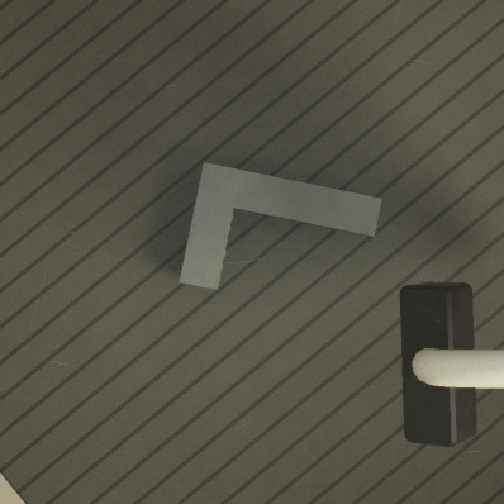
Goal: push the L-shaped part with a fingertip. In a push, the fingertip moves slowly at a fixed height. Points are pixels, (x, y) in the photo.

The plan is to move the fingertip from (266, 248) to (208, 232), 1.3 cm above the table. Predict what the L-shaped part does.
It slides, and turns clockwise by about 5° (seen from above).
